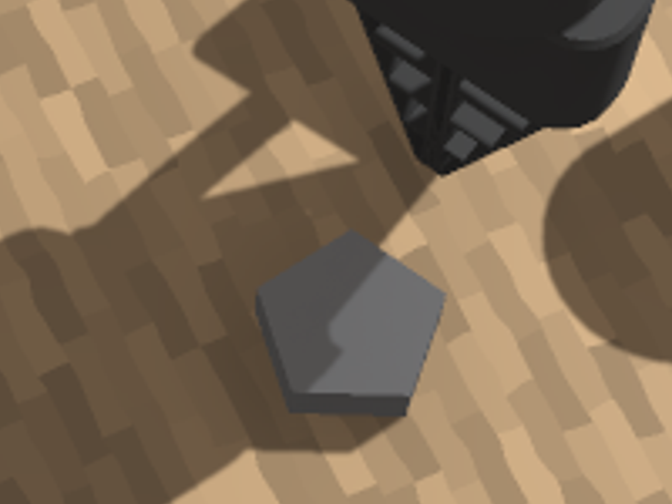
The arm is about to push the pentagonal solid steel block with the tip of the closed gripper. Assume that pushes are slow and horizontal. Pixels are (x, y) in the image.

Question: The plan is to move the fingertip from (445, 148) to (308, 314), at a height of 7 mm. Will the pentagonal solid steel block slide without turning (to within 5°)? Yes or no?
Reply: No

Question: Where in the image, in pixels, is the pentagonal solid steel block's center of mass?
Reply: (349, 330)

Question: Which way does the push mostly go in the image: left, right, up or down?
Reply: down
